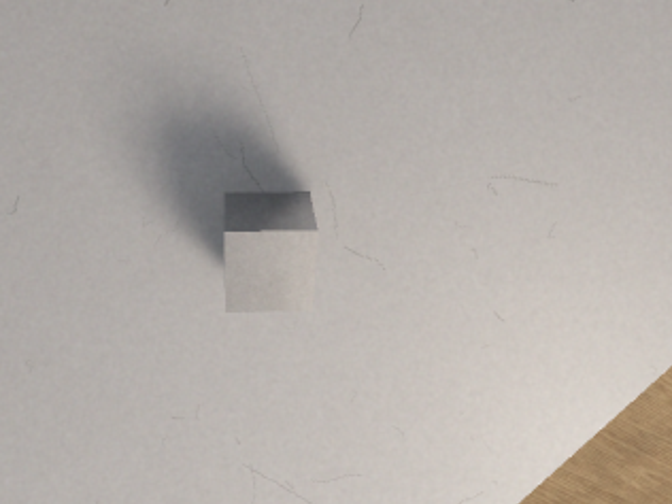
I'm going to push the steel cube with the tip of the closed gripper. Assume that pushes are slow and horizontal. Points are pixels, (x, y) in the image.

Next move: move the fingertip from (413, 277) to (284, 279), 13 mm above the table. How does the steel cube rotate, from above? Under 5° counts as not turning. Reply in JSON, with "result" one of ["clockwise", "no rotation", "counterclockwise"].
{"result": "clockwise"}

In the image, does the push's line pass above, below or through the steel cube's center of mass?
Below it

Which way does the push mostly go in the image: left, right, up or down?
left
